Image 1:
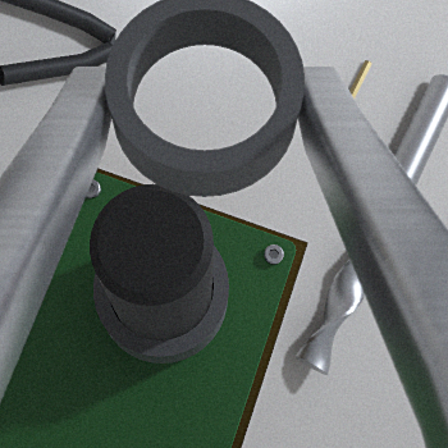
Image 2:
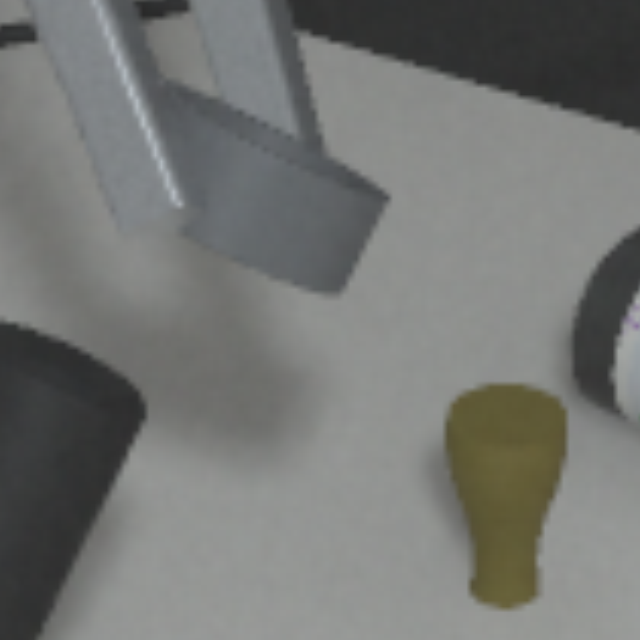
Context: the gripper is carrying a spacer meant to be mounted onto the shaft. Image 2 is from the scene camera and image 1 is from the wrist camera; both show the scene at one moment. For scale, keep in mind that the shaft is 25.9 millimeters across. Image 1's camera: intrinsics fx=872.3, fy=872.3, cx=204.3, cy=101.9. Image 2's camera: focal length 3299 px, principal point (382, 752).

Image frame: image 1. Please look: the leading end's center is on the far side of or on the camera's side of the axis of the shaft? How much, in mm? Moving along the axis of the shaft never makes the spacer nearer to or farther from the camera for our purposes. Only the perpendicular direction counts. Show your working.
Image 1: leading end at (204, 108), shaft at (150, 240)
Image 2: leading end at (220, 234), shaft at (67, 359)
Let g be the gap along the axis, d the offset away from image 1's camera, and s the offset to the right in image 1
s ≈ 12.9 mm
In image 1 it looks 21.5 mm out along the axis: 0.26 g + 0.96 d - 0.13 s = 21.5
In image 2 it looks 22.9 mm out along the axis: 0.98 g - 0.07 d - 0.16 s = 22.9
Solving: g = 26.7 mm, d = 16.9 mm
Answer: 16.9 mm to the far side
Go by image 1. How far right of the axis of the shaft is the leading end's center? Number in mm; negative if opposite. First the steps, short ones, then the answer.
Leading end at (204, 108), shaft at (150, 240)
Gap along the axis ≈ 26.6 mm
Pushed straight on, it lands at (204, 157)
Its miss has a component of 61.2 px right
Scale that way ≈ 4.75 px/mm
Offset = 61.2 / 4.75 = 12.9 mm
Answer: +12.9
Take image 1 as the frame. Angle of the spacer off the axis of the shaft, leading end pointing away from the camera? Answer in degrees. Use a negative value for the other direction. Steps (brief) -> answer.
If it were straight, the spacer would be seen about 23° from end-on
It's seen about 23° from end-on
Its tail end leans 23 - 23 = 0°
Answer: 0
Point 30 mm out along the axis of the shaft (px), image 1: (141, 197)
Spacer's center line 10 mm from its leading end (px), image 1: (204, 86)
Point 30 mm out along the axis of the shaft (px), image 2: (164, 157)
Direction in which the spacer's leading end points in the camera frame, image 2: [-0.45, 0.86, 0.24]
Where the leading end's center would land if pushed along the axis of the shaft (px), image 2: (130, 418)
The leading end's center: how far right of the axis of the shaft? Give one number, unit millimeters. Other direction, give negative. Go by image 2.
+10.9
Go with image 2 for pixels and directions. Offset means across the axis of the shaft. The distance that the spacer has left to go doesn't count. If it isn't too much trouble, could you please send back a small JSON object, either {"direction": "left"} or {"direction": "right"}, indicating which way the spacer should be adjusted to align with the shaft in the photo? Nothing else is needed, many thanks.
{"direction": "left"}
